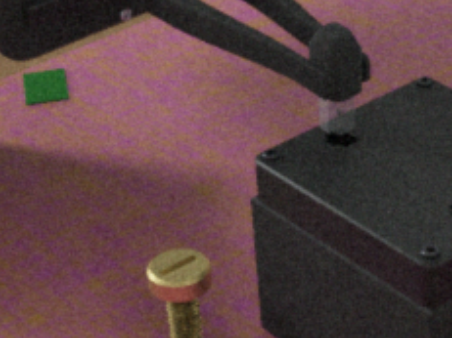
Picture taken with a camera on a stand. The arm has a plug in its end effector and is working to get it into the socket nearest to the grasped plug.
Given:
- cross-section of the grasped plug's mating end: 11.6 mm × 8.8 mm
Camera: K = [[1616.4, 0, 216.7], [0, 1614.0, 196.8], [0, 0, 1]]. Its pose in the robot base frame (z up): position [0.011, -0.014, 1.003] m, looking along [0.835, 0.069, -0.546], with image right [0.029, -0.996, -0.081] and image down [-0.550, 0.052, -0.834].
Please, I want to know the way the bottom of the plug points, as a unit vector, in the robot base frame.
[0.05, 0.02, -1.00]
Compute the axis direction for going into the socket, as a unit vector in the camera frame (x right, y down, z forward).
[0.08, 0.83, 0.55]
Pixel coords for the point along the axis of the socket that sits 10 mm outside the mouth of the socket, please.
(340, 112)
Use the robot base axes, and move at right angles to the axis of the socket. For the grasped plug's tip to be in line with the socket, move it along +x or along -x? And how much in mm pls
4.5 mm -x
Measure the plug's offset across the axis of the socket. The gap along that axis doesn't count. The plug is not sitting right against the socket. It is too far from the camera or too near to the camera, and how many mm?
Too far from the camera, by 4.4 mm.
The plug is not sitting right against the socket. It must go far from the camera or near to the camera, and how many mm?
Near to the camera, by 4.4 mm.
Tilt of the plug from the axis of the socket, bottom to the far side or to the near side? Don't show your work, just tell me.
far side
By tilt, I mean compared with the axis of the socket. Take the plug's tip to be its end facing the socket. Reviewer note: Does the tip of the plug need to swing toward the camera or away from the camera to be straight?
The tip needs to swing 3° toward the camera.
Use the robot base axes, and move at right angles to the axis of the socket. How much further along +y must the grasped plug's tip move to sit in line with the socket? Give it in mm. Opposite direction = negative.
-1.3
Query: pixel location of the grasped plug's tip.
(336, 125)
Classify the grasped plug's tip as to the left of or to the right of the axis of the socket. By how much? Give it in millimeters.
1.4 mm left
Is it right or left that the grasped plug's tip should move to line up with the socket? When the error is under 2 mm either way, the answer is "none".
none
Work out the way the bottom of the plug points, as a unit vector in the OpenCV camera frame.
[0.06, 0.80, 0.59]
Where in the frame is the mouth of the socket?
(341, 137)
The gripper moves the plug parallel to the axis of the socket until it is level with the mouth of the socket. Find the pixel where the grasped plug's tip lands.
(337, 131)
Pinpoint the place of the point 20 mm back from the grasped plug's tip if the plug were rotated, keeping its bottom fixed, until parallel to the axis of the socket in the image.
(334, 75)
